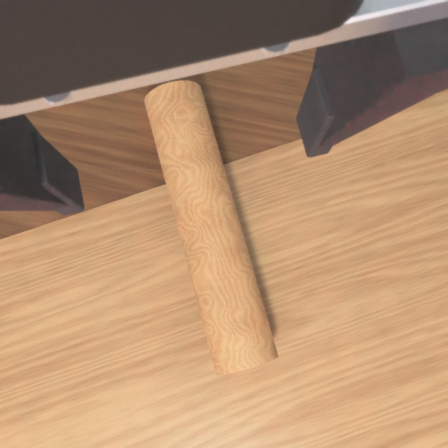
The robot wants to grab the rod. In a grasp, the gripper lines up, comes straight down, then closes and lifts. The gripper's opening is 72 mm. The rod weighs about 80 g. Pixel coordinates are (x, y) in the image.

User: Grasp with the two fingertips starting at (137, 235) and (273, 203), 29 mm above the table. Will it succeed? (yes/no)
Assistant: no
